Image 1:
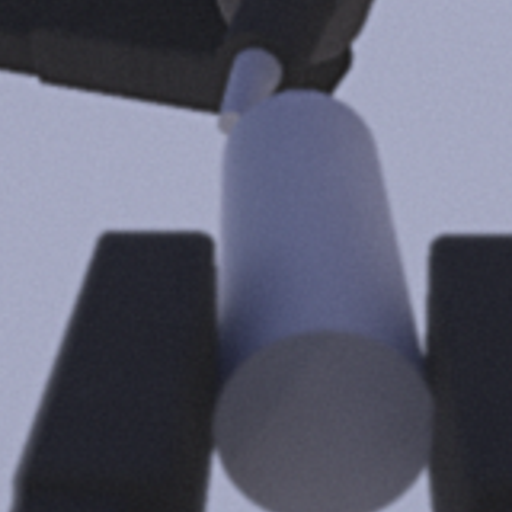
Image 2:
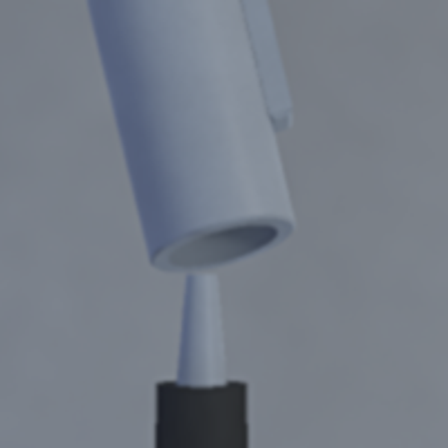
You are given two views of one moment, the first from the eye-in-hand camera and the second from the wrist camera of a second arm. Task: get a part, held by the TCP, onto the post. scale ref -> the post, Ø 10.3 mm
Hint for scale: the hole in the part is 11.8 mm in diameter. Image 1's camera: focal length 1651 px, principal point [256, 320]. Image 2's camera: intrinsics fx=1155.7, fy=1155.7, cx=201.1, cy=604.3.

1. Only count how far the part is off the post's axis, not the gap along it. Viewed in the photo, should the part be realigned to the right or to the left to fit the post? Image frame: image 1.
Left
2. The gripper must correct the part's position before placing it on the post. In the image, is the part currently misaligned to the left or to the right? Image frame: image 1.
To the right
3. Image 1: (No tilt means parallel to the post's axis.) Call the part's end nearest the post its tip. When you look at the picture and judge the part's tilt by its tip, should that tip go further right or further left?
The tip should go further right.
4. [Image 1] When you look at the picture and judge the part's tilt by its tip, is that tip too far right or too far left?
The tip is too far left.
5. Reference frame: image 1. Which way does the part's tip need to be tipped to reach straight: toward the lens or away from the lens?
Toward the lens, by 18°.
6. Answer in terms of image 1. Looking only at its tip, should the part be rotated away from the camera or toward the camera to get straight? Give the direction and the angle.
Toward the camera, 18°
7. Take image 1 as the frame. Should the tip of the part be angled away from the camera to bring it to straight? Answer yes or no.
no
